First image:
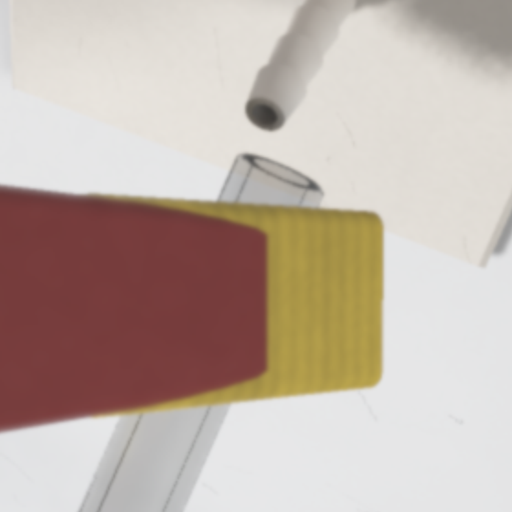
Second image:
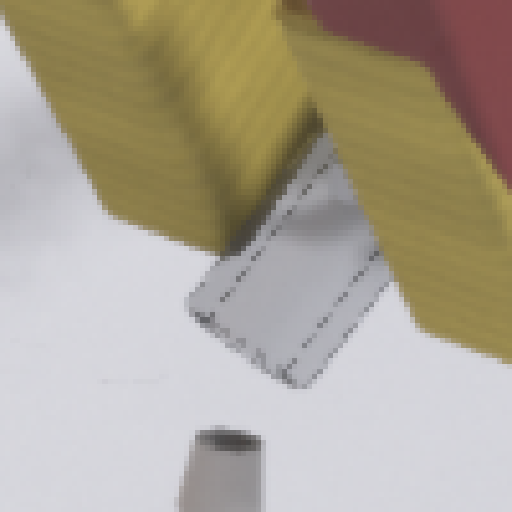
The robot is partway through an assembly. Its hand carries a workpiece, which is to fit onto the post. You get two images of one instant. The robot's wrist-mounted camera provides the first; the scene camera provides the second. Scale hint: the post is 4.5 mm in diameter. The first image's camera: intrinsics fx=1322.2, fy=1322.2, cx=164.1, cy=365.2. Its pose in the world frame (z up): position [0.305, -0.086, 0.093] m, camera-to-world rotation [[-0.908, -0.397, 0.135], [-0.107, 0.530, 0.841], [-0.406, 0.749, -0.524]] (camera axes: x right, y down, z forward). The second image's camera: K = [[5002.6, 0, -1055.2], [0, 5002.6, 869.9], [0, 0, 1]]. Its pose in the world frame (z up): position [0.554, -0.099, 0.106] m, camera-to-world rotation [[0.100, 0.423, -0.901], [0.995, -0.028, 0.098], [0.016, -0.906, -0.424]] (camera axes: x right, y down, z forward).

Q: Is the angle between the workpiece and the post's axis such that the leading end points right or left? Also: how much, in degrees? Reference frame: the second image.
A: Left, 30°

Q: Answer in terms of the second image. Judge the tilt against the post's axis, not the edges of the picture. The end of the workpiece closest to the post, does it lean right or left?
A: It leans left.

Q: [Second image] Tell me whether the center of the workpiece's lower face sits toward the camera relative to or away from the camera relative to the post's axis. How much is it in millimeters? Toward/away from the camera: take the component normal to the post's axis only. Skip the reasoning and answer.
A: Away, 3.5 mm

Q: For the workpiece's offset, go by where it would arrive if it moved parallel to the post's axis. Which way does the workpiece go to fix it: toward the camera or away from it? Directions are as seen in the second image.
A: Toward the camera, 3.5 mm.

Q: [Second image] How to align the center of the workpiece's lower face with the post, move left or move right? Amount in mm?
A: Left, 0.2 mm

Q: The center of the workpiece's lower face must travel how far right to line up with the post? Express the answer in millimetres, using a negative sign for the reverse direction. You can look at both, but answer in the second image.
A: -0.2

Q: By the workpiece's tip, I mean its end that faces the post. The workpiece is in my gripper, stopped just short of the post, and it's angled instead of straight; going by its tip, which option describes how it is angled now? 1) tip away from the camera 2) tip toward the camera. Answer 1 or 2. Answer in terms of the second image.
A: 2
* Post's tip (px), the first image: (264, 114)
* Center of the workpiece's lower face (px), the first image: (281, 172)
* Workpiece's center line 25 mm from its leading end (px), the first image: (155, 456)
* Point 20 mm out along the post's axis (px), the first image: (164, 291)
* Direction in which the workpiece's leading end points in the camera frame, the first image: [0.41, -0.91, 0.00]
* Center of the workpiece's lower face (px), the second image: (243, 349)
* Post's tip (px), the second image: (228, 440)
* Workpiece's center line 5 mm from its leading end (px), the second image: (304, 270)
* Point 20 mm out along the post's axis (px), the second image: (278, 61)
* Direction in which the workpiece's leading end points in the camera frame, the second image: [-0.54, 0.78, 0.31]
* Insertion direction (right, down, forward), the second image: [-0.02, 0.91, 0.42]
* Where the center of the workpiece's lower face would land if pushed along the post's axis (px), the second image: (234, 418)
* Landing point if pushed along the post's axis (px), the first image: (298, 141)

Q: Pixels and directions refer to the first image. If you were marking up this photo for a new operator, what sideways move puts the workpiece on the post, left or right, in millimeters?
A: Left, 3.4 mm

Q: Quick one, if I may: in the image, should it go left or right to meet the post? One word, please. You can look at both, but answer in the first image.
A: left

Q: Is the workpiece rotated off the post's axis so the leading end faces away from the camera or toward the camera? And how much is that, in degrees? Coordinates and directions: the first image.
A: Toward, 32°
